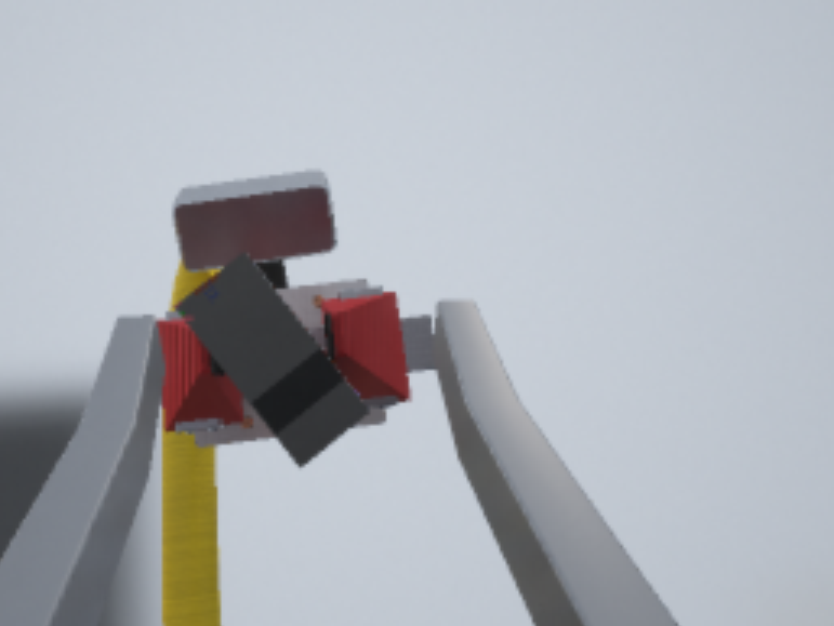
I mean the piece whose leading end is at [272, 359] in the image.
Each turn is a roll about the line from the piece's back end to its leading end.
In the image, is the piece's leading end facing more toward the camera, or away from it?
Toward
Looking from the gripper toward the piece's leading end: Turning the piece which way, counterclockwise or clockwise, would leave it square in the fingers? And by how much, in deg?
Counterclockwise, 31 degrees
